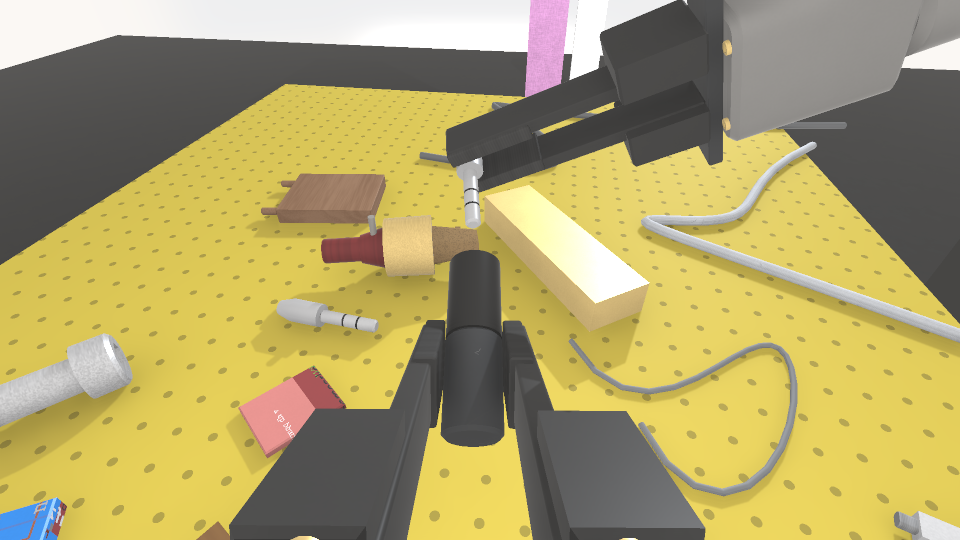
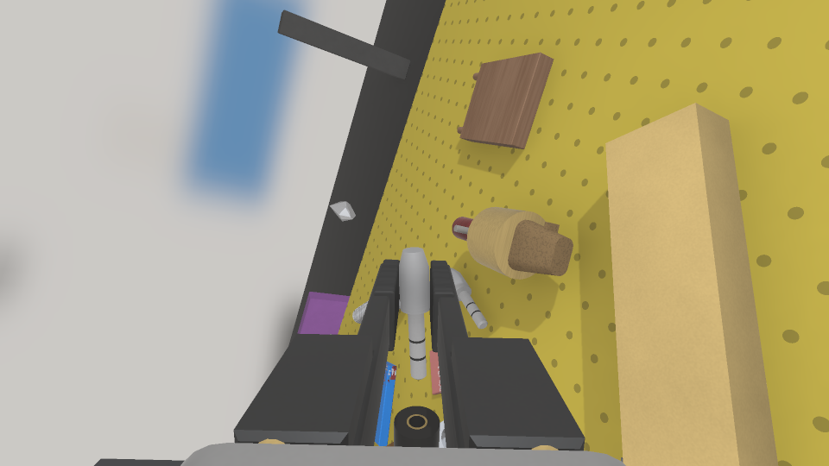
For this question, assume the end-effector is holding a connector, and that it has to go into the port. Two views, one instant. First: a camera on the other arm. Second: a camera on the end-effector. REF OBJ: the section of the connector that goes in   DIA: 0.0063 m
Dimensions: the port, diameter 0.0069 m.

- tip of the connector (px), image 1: [473, 225]
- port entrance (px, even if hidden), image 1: [474, 265]
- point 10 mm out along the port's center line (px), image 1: [475, 244]
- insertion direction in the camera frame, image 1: [0.00, 0.81, -0.59]
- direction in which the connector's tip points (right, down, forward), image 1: [0.06, 0.83, -0.55]
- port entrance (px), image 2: [417, 421]
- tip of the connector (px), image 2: [418, 376]
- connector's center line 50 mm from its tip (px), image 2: [413, 258]
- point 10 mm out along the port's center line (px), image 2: [417, 401]
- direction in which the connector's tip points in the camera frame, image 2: [0.04, 0.97, 0.24]
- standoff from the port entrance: 21 mm
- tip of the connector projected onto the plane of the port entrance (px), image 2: [417, 419]
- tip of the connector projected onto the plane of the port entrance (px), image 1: [472, 266]
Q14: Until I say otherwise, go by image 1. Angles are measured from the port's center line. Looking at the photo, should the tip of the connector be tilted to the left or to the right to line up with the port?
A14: To the left.
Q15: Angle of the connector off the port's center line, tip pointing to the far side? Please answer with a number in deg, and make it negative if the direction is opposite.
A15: 2
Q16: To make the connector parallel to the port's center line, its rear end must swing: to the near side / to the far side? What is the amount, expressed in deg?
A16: far side, 2°
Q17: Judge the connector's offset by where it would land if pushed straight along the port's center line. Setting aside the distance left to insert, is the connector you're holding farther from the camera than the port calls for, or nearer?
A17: Farther
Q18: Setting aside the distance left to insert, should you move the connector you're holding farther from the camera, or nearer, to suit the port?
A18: Nearer
